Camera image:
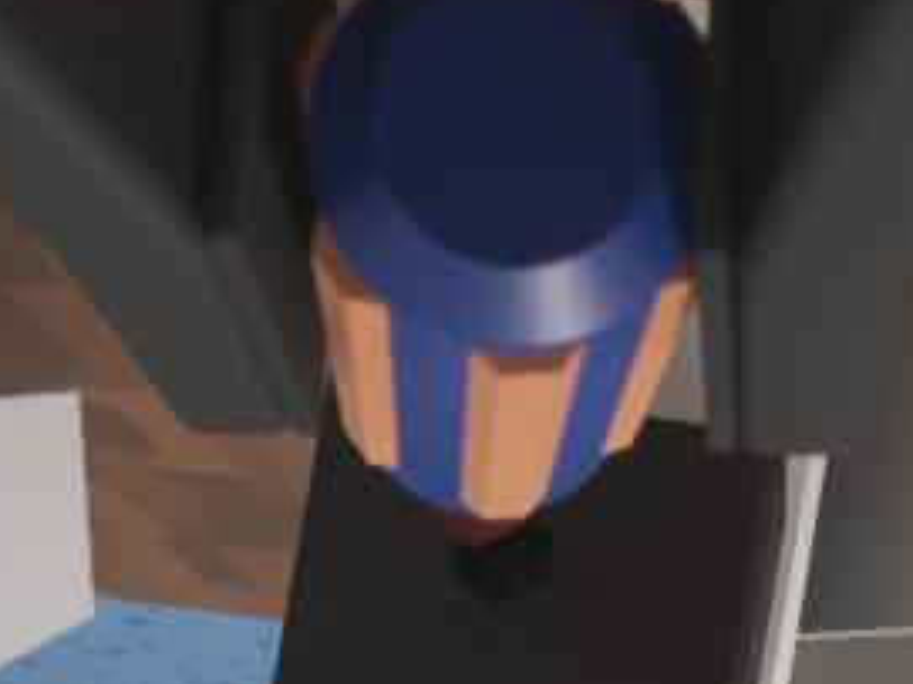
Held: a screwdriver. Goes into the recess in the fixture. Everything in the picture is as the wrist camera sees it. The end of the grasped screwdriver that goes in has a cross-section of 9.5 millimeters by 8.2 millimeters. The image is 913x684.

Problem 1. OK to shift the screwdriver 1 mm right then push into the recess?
No. Tilt the screwdriver's tail end 3° left and 11° away from the camera, pivoting on its tip. Roll it 7° clockwise, as seen from its tail end. Then make that move, and slide it straight in.
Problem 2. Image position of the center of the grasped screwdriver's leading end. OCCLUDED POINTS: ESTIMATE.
(476, 495)
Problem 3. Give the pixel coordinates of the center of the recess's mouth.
(503, 554)
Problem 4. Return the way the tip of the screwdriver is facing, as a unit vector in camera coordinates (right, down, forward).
[-0.07, -0.05, 1.00]
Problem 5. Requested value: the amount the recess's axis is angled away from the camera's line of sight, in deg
17
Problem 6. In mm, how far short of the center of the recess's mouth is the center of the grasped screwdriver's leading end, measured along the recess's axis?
18 mm
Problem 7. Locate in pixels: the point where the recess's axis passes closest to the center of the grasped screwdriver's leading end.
(483, 497)
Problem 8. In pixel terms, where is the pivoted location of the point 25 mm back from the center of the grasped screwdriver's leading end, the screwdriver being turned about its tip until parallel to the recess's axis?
(443, 404)
